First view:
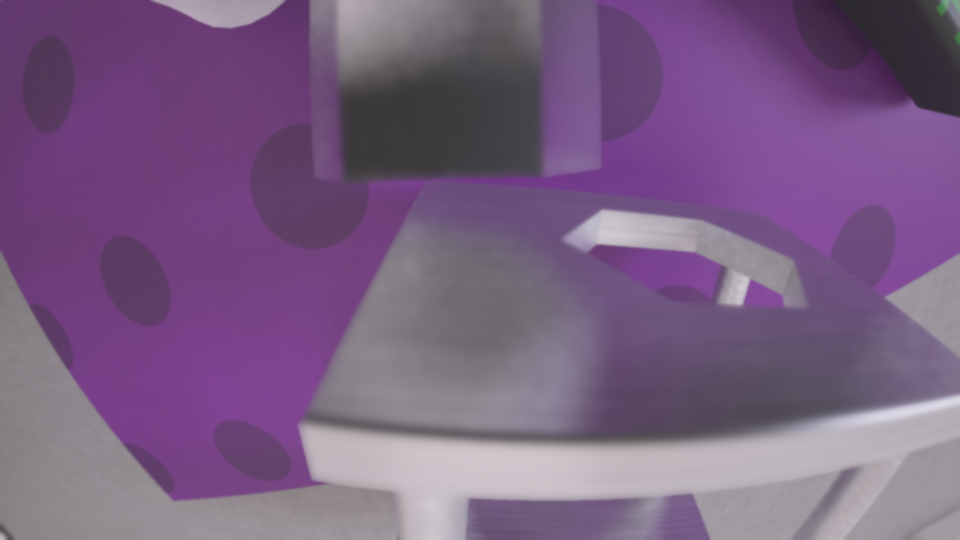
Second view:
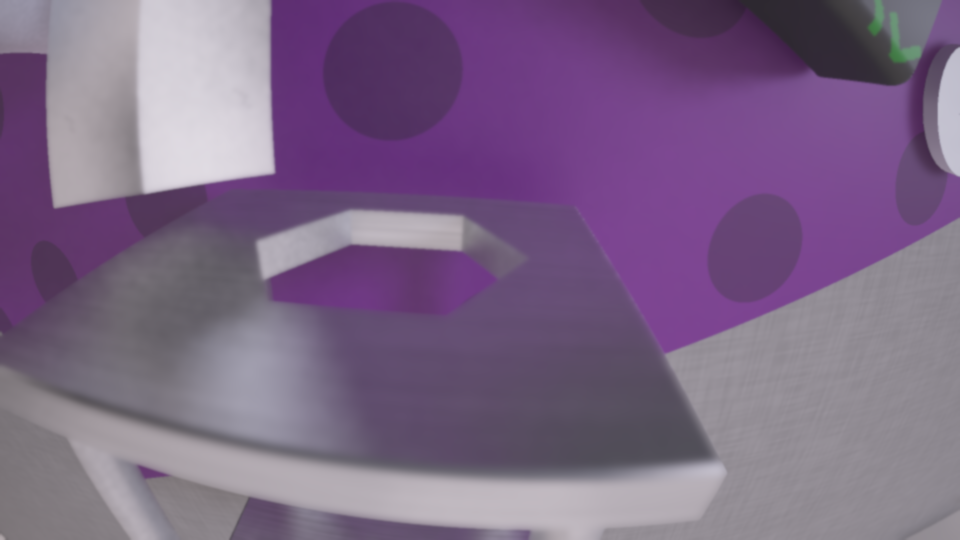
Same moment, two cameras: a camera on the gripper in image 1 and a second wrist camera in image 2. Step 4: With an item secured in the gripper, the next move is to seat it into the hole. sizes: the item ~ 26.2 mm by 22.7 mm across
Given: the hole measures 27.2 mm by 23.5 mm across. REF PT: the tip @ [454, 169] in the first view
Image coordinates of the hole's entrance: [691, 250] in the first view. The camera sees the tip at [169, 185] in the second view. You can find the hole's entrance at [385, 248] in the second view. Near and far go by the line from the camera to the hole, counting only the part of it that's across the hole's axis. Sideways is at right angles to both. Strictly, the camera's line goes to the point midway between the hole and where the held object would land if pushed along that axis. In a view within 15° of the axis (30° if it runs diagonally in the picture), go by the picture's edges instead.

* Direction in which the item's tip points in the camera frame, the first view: [0.03, 0.96, 0.27]
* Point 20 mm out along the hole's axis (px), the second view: [388, 29]
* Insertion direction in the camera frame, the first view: [-0.06, 0.91, 0.40]
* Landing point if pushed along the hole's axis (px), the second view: [177, 237]
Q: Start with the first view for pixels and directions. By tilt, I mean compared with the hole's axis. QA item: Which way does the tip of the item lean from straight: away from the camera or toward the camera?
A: The tip leans 7° toward the camera.
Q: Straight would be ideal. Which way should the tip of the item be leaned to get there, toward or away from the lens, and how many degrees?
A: Away from the lens, 7°
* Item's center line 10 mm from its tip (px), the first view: [451, 58]
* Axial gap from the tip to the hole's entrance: 5.9 mm
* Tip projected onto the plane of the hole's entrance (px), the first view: [451, 232]
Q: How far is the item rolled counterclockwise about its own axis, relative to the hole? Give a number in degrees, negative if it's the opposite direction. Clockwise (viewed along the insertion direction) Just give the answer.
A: 0
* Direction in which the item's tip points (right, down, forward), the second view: [0.03, 0.96, 0.27]
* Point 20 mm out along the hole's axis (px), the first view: [725, 49]
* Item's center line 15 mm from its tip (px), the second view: [164, 45]
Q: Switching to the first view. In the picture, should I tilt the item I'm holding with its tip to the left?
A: Yes
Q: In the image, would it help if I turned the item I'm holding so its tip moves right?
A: No
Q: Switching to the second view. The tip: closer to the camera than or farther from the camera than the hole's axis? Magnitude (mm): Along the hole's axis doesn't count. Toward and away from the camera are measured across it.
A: Farther, 10.9 mm
